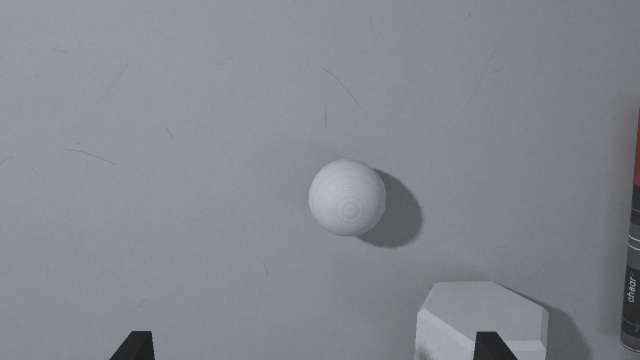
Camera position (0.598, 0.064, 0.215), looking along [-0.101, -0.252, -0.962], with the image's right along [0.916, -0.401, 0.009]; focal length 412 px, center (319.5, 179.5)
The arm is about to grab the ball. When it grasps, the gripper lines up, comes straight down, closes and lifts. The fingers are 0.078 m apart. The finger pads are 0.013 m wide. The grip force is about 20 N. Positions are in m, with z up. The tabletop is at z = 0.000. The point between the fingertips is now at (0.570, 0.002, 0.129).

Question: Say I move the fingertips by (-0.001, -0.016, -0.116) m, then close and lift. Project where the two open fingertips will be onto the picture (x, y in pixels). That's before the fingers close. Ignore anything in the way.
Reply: (252, 228) and (401, 229)

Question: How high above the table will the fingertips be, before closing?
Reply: 0.014 m

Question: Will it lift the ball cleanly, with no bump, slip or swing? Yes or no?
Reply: No
